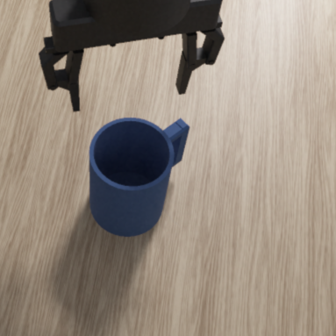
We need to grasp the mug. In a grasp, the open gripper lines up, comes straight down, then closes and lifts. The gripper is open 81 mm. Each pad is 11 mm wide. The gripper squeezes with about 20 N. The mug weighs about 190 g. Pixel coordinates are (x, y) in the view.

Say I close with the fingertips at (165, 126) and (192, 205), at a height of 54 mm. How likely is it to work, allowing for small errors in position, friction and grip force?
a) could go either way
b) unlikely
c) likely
c
